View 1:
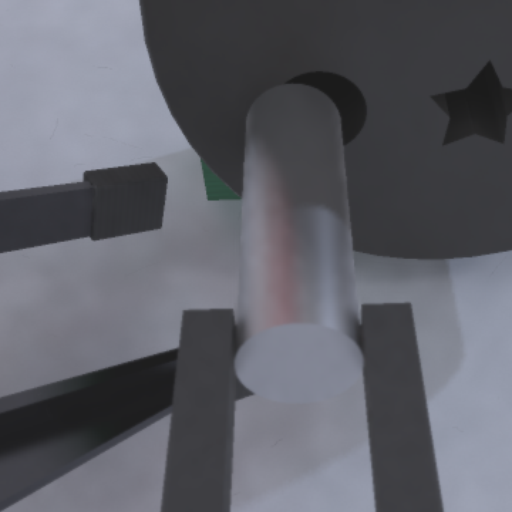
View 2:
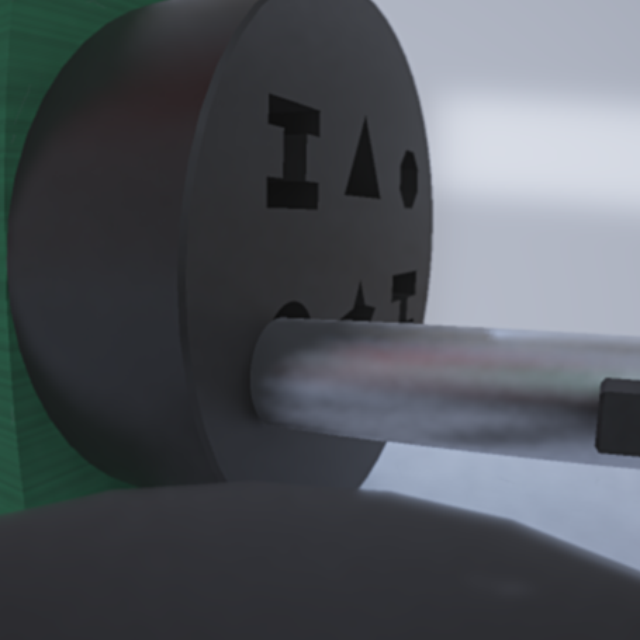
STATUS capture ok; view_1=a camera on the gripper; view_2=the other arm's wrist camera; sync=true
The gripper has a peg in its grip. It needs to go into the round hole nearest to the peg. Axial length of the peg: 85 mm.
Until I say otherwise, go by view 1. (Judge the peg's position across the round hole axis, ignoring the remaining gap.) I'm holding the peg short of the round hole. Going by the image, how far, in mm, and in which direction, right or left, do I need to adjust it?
7.0 mm, right
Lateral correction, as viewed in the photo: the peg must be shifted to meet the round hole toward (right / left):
Right
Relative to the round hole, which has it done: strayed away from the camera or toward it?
away
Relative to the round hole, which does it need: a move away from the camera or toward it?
toward
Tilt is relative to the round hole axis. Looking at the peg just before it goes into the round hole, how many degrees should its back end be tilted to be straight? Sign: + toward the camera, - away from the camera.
-4°
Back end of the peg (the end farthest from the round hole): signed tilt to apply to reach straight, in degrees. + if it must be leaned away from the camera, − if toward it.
4°
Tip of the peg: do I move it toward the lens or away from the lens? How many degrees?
Toward the lens, 4°
